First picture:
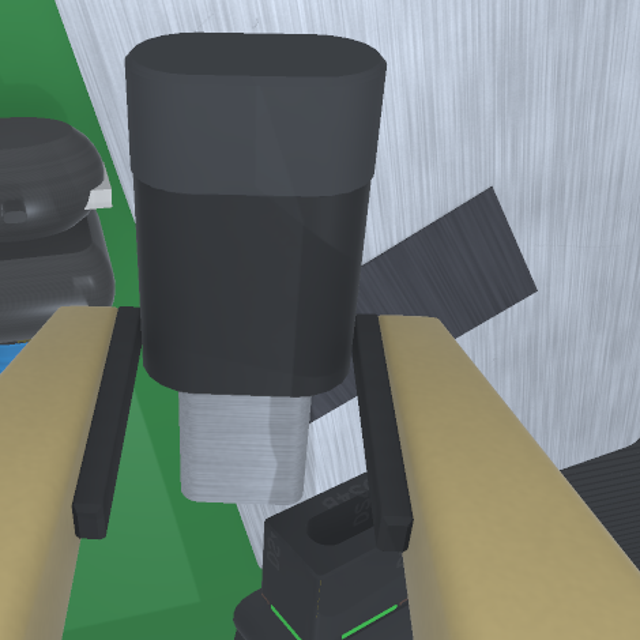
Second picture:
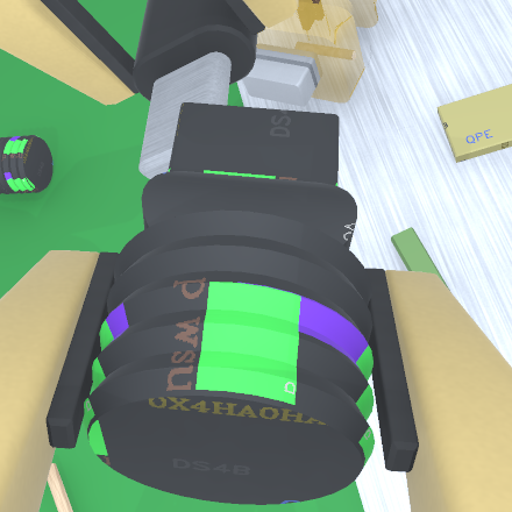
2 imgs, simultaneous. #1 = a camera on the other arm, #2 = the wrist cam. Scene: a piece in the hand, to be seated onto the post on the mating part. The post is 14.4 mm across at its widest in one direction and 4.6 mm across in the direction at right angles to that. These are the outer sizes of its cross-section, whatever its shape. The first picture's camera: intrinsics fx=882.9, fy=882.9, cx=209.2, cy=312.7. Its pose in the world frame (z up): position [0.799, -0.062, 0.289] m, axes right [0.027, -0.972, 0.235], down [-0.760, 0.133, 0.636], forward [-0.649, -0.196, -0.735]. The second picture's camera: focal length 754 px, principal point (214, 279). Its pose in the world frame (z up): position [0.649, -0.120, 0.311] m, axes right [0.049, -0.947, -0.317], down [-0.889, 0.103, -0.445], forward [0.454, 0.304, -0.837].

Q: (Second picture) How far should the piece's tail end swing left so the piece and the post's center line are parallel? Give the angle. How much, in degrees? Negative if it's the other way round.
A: -2
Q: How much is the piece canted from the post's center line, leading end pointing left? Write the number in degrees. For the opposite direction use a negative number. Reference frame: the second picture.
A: -2
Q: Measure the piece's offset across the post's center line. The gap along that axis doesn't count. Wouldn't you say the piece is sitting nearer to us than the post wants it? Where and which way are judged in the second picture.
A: Yes
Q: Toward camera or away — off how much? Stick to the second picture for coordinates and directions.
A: 9.1 mm toward the camera.
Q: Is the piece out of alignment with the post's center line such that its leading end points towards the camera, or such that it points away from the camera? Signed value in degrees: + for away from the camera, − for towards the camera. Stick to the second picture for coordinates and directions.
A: 2
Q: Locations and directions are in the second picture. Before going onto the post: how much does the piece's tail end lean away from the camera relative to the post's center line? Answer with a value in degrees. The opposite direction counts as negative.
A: -2
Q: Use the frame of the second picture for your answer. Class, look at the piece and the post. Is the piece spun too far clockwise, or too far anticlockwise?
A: clockwise
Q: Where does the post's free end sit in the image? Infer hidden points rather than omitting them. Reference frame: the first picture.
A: (241, 495)
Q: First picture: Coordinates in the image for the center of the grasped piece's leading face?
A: (359, 513)
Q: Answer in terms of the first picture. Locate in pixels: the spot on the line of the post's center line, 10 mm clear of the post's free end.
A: (240, 552)
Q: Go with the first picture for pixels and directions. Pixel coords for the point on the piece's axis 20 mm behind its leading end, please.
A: (346, 625)
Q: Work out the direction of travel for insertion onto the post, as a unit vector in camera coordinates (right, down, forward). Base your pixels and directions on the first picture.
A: [0.00, -0.82, -0.57]
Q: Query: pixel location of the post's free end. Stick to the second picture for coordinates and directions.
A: (178, 164)
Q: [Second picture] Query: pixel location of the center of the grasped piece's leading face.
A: (257, 137)
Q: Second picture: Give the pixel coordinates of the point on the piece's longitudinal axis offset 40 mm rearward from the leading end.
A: (229, 404)
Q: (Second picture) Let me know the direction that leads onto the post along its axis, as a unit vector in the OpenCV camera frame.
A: [0.08, -0.84, 0.54]
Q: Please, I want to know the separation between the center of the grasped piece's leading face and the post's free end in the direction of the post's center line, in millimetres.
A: 1.7 mm
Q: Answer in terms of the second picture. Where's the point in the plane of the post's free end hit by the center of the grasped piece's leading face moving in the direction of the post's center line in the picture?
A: (258, 128)
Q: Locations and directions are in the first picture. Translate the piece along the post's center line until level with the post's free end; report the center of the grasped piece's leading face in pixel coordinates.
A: (361, 503)
